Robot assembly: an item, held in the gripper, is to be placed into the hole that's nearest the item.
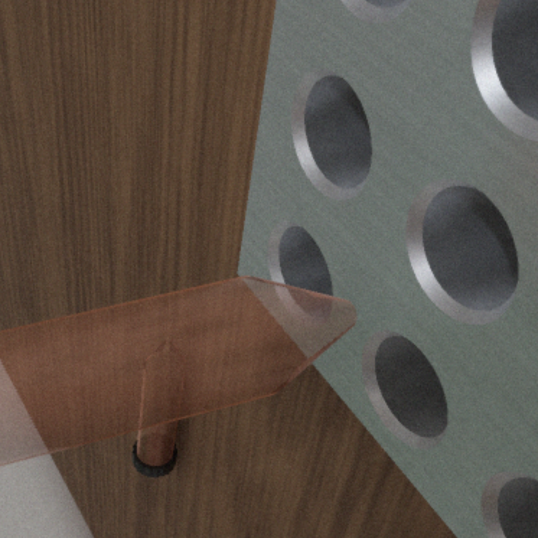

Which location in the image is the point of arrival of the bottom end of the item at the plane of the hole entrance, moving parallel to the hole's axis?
(442, 278)
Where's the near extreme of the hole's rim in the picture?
(502, 235)
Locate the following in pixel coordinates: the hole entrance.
(458, 253)
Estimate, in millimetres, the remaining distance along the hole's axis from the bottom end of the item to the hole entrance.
20.0 mm
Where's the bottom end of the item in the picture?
(345, 314)
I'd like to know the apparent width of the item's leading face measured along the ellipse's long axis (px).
30 px
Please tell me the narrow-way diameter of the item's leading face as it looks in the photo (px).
22 px
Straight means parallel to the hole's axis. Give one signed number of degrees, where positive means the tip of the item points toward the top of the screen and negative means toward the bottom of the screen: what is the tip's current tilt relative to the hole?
-6
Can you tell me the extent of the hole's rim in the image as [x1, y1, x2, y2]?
[412, 189, 509, 314]
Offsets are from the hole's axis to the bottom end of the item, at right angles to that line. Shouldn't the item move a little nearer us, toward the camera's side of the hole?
Yes
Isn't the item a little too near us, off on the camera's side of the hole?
No
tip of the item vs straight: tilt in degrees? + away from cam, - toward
+13°
